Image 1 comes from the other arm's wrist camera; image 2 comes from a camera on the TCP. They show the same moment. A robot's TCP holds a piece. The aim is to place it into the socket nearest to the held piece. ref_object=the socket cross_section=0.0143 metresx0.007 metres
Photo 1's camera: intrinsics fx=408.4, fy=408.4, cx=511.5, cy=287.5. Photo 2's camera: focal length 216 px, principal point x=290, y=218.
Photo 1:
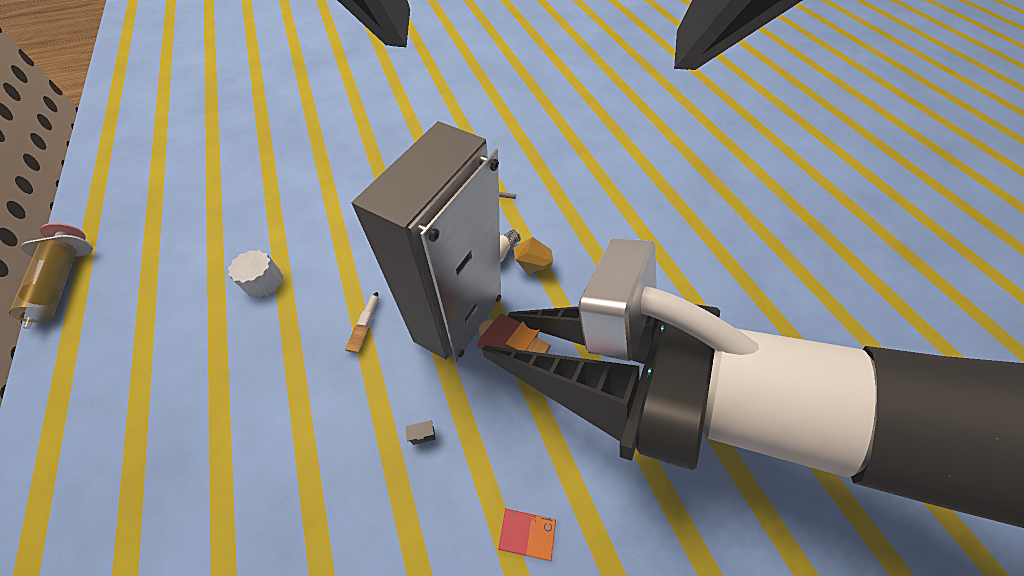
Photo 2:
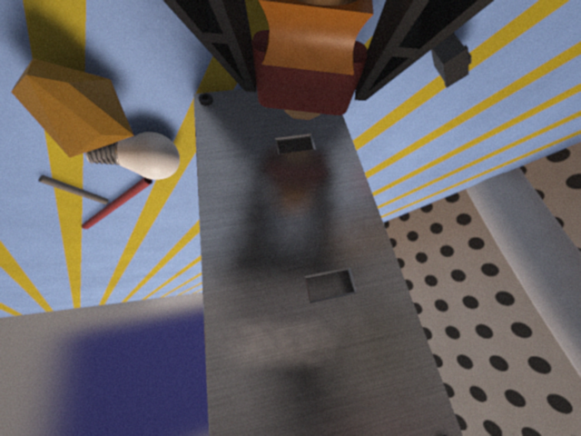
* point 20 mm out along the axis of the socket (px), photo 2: x=298, y=101
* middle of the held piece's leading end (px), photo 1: x=481, y=325
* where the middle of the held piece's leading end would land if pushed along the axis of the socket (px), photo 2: x=299, y=134
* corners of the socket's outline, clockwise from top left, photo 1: x=476, y=302, x=477, y=307, x=466, y=323, x=465, y=318
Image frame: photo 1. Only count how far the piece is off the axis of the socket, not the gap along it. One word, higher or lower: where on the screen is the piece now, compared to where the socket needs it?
lower
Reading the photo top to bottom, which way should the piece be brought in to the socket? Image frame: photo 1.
Toward the top
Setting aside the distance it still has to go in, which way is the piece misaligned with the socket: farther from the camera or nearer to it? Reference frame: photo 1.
Farther
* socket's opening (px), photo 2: x=295, y=143
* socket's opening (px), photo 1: x=471, y=312
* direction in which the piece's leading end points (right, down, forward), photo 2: [-0.06, 0.38, 0.92]
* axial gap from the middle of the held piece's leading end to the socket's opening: 9.0 mm
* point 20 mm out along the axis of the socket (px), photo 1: x=497, y=325
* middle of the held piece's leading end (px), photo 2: x=301, y=116
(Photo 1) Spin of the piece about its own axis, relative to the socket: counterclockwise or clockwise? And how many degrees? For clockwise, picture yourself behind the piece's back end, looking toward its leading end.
clockwise, 16.2°
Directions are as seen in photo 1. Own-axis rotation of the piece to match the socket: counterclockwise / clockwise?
counterclockwise
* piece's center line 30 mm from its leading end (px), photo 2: x=313, y=19
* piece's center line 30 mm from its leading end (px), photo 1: x=519, y=346
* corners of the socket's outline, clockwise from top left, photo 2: x=276, y=139, x=310, y=134, x=314, y=148, x=279, y=153
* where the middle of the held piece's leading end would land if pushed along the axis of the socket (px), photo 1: x=469, y=319
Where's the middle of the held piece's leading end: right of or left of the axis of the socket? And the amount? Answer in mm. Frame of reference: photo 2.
right, 1.4 mm
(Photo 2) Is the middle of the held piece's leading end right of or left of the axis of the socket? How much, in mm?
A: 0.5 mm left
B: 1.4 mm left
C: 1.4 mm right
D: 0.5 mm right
C
